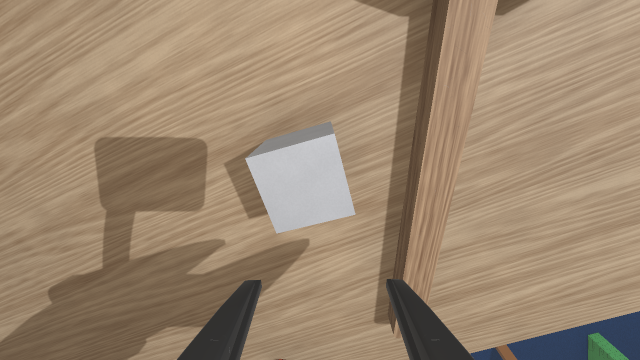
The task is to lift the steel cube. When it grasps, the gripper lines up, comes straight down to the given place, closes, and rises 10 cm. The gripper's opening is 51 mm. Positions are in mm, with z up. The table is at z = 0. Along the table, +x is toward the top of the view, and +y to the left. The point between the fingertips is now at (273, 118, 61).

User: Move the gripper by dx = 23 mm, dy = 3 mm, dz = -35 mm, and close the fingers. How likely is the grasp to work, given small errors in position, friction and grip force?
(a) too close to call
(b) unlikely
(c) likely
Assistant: a

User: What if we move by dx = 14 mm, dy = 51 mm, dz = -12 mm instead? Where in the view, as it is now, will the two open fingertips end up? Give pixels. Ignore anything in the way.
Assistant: (149, 235) and (264, 234)

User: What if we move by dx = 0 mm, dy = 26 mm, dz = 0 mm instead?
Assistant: (200, 282) and (323, 281)

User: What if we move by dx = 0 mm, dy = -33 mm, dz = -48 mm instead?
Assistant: (334, 220) and (418, 219)

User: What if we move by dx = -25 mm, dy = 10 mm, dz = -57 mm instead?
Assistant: (271, 244) and (346, 244)

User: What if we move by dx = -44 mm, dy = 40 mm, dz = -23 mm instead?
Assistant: (209, 309) and (297, 309)

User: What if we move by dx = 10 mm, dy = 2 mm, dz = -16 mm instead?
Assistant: (263, 238) and (374, 237)

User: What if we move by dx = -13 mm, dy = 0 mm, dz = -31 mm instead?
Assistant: (277, 257) and (368, 256)
